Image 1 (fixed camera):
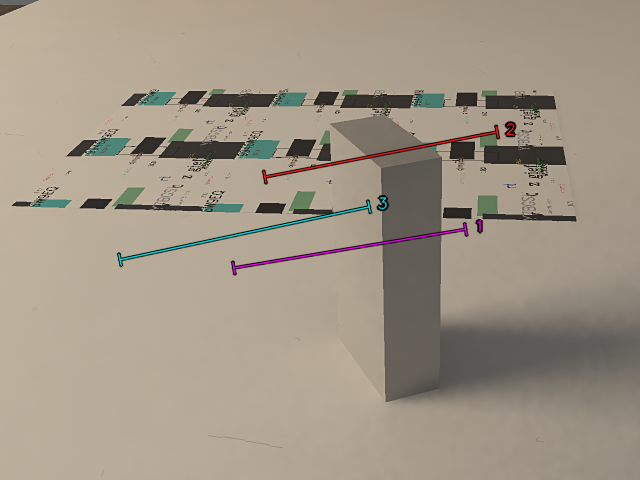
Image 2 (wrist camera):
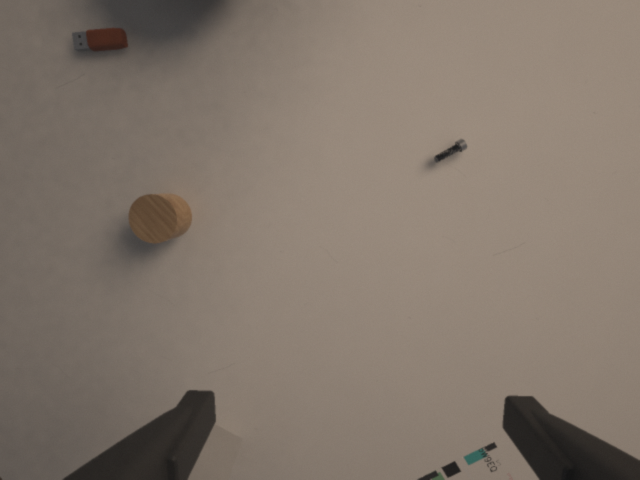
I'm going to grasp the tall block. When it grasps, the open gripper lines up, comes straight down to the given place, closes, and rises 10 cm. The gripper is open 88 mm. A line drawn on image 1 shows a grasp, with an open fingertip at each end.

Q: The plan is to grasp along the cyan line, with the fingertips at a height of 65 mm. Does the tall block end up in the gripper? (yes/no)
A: no
